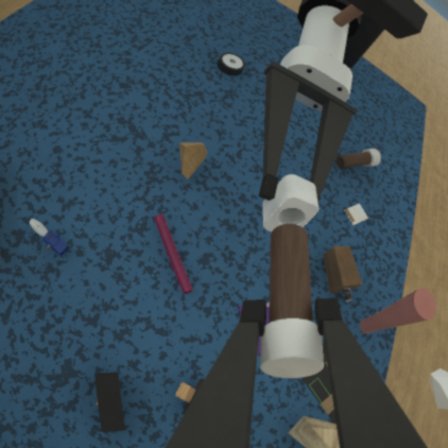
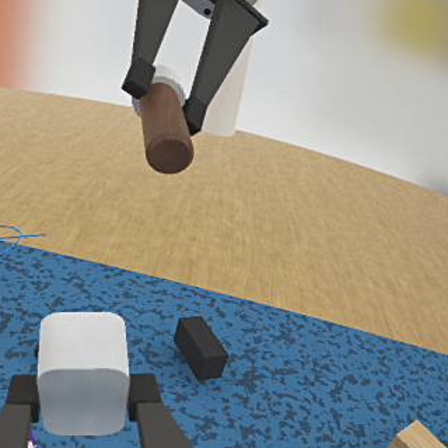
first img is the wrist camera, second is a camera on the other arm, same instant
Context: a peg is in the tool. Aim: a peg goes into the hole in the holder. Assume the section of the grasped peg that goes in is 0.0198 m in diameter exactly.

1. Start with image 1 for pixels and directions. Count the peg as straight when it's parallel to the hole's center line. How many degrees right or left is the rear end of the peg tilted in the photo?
3° left.

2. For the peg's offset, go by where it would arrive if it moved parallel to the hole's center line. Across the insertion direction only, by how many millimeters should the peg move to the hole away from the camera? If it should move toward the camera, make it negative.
+56 mm

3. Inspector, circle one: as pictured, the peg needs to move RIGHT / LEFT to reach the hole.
Right
